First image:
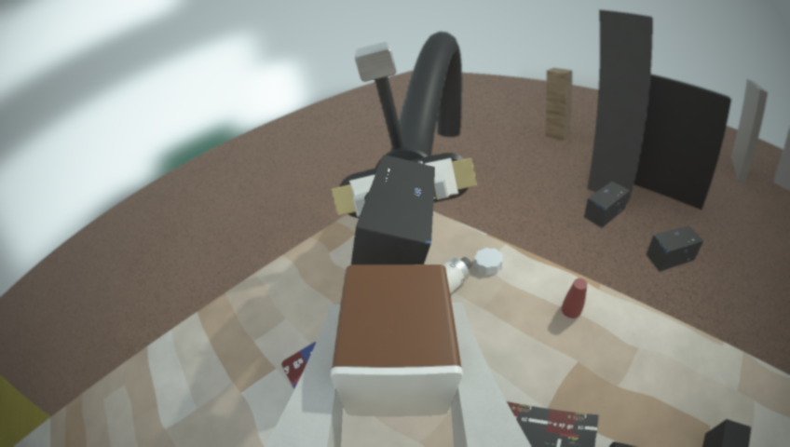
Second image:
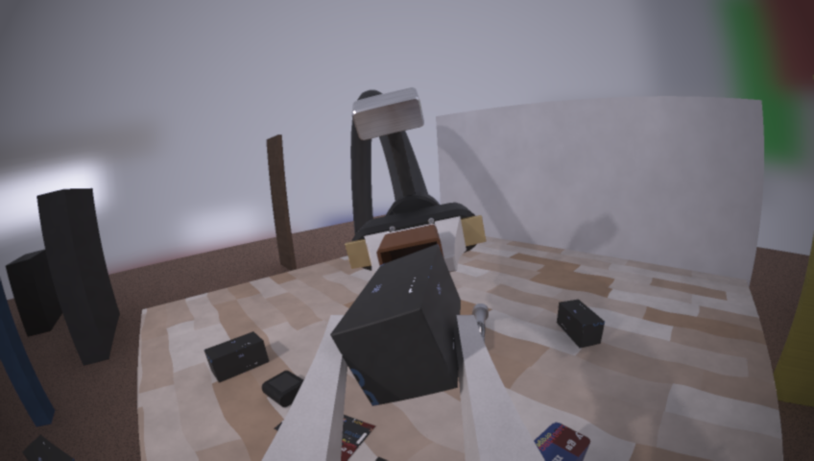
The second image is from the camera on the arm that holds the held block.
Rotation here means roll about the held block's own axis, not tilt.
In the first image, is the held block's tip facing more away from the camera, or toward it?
toward
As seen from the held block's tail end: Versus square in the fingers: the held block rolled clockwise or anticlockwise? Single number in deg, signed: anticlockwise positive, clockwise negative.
24
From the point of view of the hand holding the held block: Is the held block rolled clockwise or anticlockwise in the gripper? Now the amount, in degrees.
anticlockwise, 24°
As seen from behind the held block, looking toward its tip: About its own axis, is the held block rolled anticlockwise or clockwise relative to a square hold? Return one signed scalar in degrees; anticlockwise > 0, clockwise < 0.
24
